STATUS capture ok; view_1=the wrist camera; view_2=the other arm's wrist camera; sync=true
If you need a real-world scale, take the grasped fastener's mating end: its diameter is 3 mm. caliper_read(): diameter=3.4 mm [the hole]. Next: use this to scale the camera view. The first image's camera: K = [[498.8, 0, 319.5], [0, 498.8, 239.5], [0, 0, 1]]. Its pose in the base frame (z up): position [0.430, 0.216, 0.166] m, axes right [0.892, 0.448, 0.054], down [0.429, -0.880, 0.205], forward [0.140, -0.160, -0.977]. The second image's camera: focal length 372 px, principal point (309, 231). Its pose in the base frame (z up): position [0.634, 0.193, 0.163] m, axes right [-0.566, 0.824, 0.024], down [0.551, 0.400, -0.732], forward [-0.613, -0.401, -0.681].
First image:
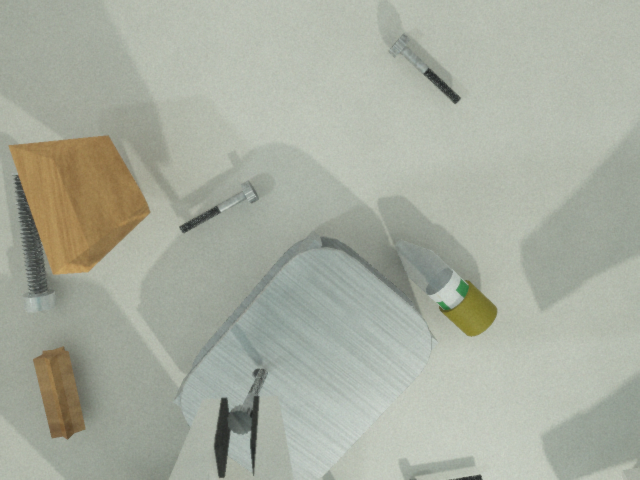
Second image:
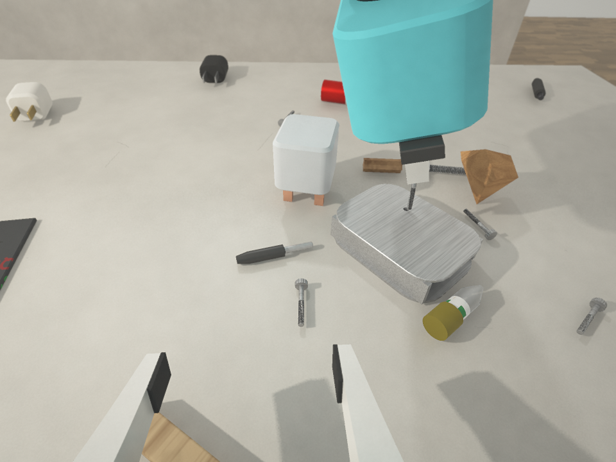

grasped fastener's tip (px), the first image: (263, 372)
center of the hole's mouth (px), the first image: (258, 373)
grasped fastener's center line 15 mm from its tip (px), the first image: (251, 397)
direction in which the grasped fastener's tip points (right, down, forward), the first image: [0.12, -0.23, 0.97]
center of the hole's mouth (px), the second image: (406, 208)
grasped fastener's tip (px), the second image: (409, 208)
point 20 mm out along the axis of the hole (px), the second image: (413, 182)
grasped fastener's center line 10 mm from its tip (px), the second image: (412, 194)
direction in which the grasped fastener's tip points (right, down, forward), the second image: [-0.02, 0.84, 0.54]
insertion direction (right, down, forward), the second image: [-0.02, 0.73, 0.68]
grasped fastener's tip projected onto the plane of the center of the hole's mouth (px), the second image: (408, 211)
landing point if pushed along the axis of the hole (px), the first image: (263, 369)
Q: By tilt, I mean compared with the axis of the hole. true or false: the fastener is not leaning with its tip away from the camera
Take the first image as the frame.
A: true
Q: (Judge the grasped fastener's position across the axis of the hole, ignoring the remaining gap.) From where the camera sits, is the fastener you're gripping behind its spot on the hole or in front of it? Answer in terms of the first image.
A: In front
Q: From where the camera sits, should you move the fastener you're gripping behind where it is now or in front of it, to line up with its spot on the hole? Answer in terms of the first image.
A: Behind
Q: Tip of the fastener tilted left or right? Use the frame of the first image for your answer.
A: Right
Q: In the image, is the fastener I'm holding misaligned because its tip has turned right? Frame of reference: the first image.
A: Yes
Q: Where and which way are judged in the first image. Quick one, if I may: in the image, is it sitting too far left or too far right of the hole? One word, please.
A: right
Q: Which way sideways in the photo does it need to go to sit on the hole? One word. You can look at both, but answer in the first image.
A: left
